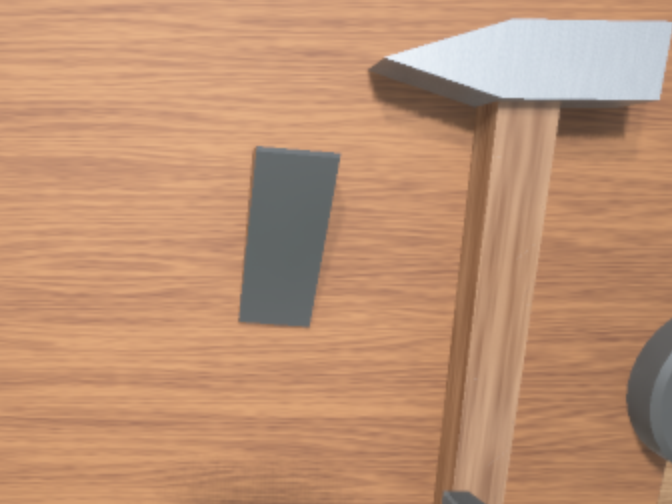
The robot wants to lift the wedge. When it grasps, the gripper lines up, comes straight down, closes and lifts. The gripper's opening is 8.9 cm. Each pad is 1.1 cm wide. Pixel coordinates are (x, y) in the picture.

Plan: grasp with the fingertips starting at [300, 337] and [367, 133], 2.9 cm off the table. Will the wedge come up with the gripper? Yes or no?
No
